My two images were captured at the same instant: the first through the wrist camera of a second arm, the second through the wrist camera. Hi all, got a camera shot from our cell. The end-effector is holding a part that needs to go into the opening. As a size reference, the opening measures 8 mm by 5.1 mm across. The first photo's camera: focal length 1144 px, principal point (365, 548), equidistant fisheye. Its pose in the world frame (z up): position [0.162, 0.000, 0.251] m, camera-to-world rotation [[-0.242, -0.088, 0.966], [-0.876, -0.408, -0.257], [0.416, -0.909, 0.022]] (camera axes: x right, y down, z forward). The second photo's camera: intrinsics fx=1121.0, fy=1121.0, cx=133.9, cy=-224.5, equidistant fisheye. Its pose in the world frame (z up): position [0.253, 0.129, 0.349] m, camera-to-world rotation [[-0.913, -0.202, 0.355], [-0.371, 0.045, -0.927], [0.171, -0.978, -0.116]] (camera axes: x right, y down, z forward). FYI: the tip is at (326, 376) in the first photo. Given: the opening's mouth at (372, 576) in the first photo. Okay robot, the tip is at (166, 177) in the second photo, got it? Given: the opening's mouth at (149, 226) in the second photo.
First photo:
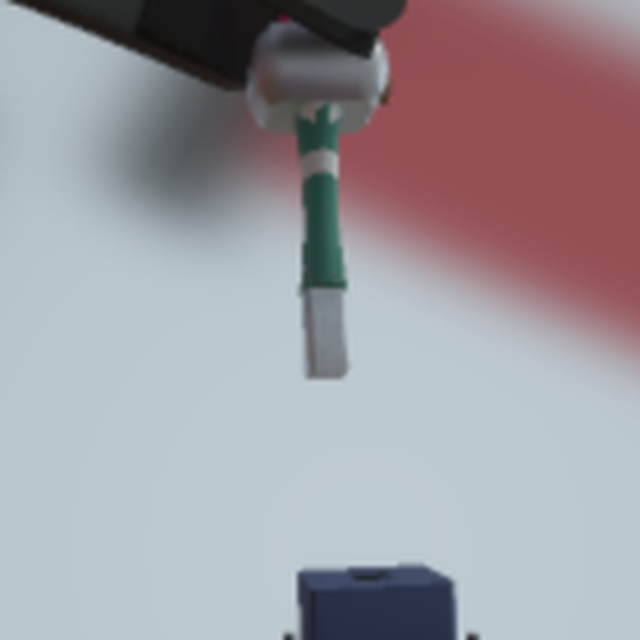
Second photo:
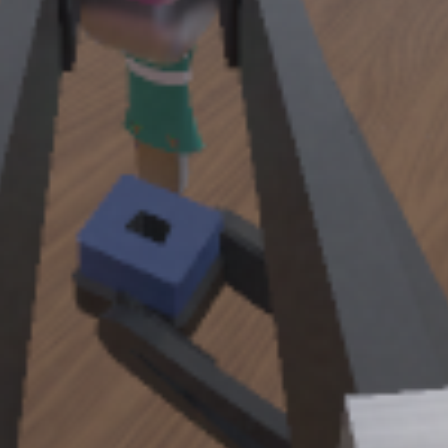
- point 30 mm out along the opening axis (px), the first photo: (365, 337)

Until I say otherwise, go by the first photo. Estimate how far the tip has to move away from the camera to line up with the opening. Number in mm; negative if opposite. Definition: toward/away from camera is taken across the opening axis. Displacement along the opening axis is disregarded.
+7.0

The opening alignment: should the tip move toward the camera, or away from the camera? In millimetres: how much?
away, 7.0 mm
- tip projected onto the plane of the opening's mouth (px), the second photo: (165, 264)

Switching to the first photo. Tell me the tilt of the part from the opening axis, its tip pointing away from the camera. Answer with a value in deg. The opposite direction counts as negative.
-4
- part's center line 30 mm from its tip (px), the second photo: (154, 38)
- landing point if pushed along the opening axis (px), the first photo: (333, 584)

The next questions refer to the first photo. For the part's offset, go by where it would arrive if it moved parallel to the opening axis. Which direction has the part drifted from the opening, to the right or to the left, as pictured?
It has drifted to the left.
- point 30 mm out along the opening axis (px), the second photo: (148, 117)
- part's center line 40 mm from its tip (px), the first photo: (315, 61)
